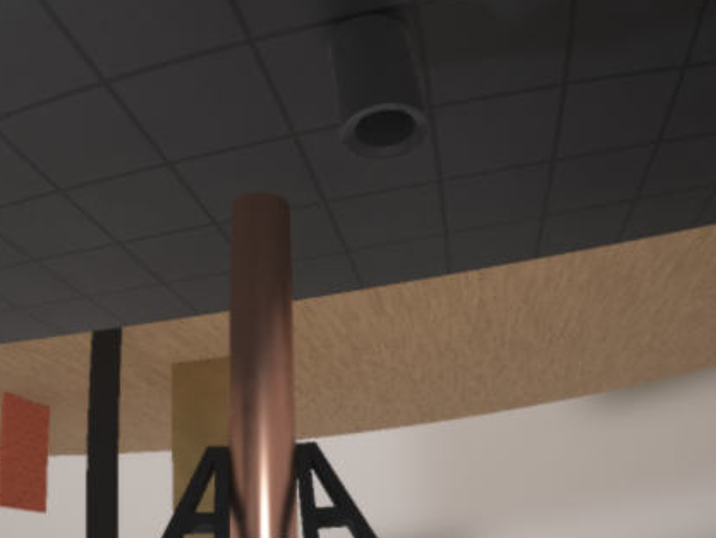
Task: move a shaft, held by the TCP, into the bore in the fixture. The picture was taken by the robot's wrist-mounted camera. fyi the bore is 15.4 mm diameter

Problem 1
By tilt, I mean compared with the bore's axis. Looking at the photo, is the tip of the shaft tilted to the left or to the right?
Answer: To the right.

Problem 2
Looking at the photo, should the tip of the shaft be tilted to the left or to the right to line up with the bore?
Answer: To the left.

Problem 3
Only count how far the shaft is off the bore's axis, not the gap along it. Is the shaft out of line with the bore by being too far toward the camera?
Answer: No

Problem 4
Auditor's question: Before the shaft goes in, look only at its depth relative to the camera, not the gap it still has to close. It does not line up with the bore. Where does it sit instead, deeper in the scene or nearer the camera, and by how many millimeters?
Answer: Deeper in the scene, 9.2 mm

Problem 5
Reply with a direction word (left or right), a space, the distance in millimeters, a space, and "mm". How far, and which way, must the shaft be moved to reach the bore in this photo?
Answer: right 33.0 mm
